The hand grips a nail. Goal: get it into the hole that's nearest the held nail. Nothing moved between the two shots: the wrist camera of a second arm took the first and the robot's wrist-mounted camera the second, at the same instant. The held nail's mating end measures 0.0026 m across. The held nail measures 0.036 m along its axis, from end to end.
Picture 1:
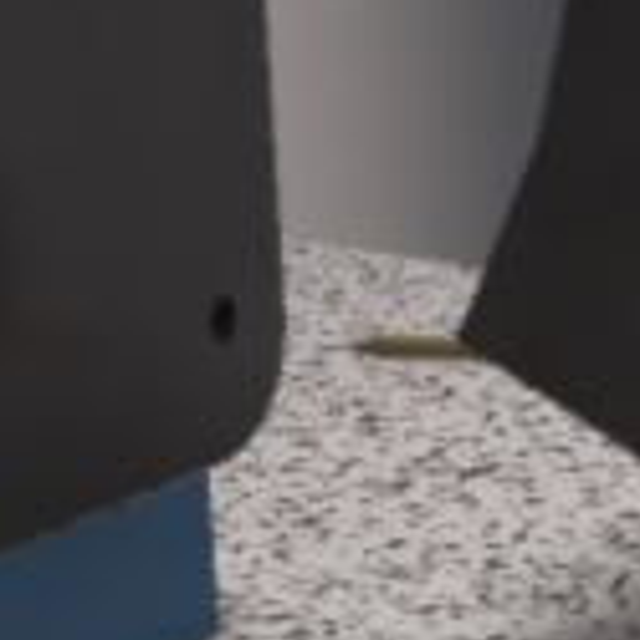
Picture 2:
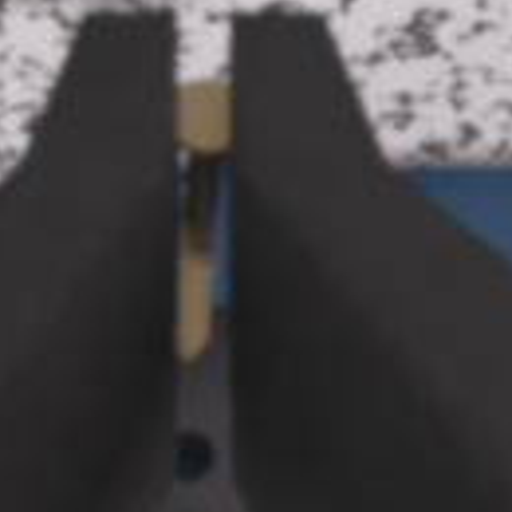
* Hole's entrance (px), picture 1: (223, 319)
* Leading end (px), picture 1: (347, 346)
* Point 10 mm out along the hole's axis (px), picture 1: (307, 323)
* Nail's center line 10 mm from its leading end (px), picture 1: (433, 349)
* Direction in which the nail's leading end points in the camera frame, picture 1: [-0.85, 0.00, 0.53]
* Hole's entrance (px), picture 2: (189, 455)
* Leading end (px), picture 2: (188, 357)
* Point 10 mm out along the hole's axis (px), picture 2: (188, 406)
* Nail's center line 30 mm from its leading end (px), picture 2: (204, 164)
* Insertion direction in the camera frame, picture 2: [0.00, 0.68, 0.73]
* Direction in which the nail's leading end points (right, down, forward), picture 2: [-0.04, 0.67, 0.74]
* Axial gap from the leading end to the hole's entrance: 1.45 cm
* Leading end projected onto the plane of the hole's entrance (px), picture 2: (189, 432)
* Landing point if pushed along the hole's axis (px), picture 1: (224, 340)
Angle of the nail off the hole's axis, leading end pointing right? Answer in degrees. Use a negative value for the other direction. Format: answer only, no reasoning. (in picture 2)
-3
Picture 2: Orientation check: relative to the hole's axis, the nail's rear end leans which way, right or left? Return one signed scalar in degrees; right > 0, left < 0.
3
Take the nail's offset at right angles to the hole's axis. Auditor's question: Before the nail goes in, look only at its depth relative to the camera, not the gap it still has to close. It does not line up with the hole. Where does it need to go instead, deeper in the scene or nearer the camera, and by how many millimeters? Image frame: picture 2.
Nearer the camera, 2.2 mm
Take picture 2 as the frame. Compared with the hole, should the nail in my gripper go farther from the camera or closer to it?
It should go closer to the camera.
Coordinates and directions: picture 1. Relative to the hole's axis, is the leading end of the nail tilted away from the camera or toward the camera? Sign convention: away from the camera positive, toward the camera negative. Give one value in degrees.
3
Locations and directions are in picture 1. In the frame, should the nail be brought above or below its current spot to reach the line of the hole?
Above
